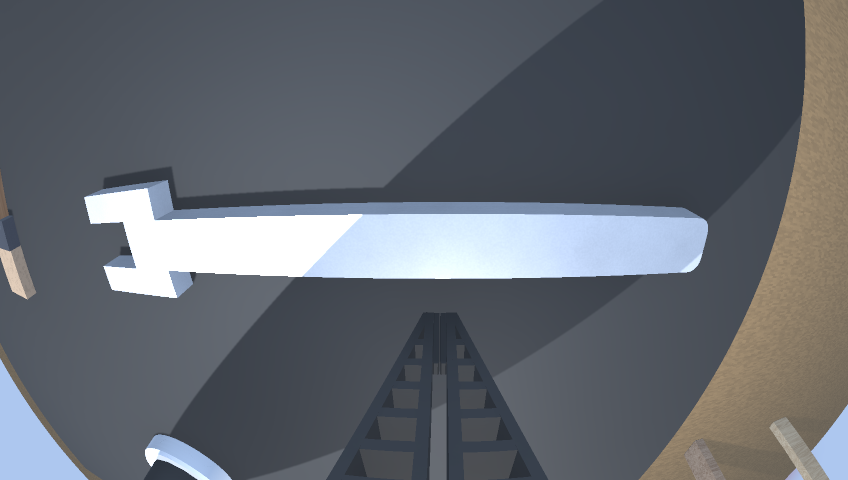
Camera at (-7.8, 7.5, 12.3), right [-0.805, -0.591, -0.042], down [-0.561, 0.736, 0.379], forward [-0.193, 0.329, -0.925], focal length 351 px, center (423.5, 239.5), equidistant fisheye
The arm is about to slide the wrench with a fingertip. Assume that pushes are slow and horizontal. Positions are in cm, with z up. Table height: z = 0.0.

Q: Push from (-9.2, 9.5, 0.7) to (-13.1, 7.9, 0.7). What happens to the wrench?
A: It slides along with almost no turn.
